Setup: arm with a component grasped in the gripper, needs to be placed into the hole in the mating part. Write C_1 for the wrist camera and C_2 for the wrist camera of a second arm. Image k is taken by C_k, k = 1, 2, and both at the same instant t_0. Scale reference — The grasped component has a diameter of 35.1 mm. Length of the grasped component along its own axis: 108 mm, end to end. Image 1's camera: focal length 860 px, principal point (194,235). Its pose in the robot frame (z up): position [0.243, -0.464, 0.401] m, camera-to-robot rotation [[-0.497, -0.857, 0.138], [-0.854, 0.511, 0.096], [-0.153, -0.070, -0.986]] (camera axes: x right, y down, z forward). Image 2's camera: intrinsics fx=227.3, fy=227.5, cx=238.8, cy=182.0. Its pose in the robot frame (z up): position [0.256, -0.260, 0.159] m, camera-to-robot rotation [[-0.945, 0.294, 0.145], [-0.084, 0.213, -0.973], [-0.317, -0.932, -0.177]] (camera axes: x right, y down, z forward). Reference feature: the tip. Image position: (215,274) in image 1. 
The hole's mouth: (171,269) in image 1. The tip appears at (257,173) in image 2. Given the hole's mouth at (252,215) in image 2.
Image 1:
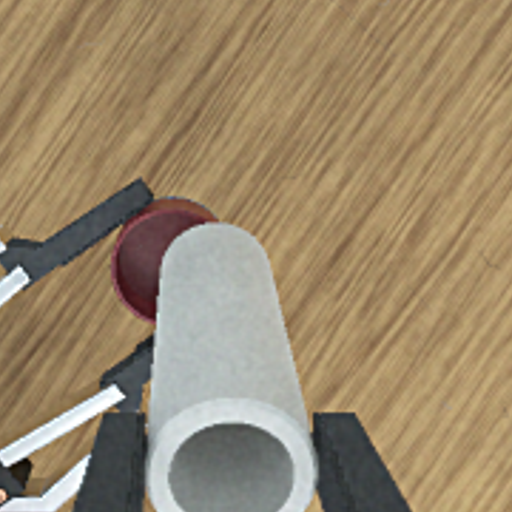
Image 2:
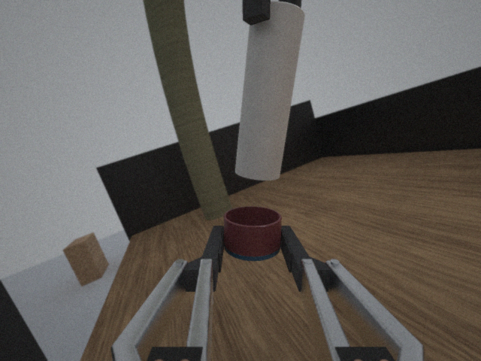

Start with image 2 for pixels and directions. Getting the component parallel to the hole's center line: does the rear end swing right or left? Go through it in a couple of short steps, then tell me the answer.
Tip at (257,173)
50 mm back along its center line: (265,107)
If it were straight, that would be at (258,107)
The difference has a component of 7.2 px right
At about 1.37 px/mm, that's 7.2 / 1.37 = 5.3 mm
Its rear end leans asin(5.3 / 50) = 6° that way, so its tip points left
=> left
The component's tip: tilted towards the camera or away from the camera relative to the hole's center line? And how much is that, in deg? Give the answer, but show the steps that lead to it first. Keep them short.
If it were straight, the component would be seen about 80° from end-on
It's seen about 76° from end-on
Its rear end leans 80 - 76 = 4° towards the camera, so its tip points away from the camera
=> 4 degrees away
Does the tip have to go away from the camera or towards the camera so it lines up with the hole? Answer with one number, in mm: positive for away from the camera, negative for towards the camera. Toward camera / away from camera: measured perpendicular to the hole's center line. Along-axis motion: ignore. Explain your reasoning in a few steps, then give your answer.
Image 2: tip at (257,173), hole at (252,215)
Image 1: tip at (215,274), hole at (171,269)
Let g be the gap along the axis, d the offset away from image 2's camera, and s the offset to the right in image 2
s ≈ 3.2 mm
In image 2 it looks 32.3 mm out along the axis: 0.94 g + 0.35 d = 32.3
In image 1 it looks 14.1 mm across the axis (right is positive): 0.82 d + 0.58 s = 14.1
Solving: g = 28.8 mm, d = 14.9 mm
=> -14.9
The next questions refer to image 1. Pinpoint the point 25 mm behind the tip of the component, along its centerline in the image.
(218,306)
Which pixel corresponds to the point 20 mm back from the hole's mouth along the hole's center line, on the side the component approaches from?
(170,283)
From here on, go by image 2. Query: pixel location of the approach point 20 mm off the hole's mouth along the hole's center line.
(252,189)
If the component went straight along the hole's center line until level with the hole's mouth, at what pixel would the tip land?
(256,208)
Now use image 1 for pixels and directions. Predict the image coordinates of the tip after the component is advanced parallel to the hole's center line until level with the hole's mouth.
(212,254)
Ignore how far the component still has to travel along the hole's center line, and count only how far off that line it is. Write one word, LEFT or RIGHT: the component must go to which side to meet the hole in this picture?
LEFT
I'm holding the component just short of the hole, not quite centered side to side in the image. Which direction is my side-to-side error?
Rightward.
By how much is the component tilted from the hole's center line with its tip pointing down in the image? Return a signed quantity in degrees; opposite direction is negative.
-7
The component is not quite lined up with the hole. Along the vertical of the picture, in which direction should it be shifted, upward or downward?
Downward
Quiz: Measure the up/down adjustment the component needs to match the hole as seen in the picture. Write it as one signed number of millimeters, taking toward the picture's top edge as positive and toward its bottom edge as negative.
-5.3 mm
